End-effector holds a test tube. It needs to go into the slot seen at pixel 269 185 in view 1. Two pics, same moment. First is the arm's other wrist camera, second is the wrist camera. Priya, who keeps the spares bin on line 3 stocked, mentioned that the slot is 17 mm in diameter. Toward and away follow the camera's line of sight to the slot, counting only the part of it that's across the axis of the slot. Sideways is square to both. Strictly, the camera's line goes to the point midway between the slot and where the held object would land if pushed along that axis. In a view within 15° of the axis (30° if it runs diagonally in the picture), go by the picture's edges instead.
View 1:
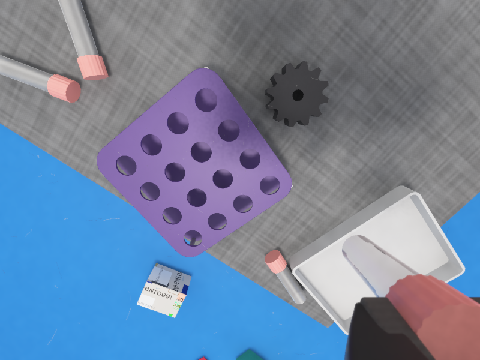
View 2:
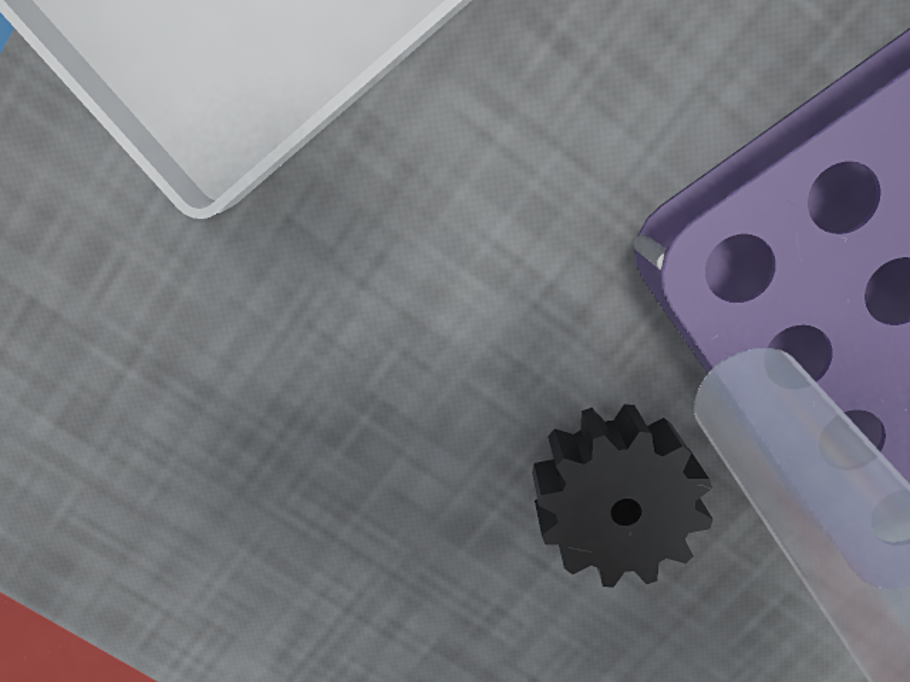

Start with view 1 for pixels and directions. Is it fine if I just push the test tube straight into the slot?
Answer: No. Swing the test tube's back end 19° further from the camera, pivoting on its tip. Move the test tube 24.7 mm to the left and 18.9 mm nearer to the camera. Then guide it straight in.
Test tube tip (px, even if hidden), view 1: [357, 249]
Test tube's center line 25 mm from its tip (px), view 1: [380, 270]
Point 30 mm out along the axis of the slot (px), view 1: [274, 198]
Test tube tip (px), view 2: [744, 390]
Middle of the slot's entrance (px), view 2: [740, 268]
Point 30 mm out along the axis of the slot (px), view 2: [791, 299]
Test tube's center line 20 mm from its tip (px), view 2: [828, 497]
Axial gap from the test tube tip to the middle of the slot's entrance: 89.3 mm
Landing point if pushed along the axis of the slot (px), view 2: [612, 258]
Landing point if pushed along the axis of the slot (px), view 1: [306, 188]
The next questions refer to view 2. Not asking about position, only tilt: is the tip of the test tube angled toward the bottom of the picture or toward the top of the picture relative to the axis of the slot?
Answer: Up
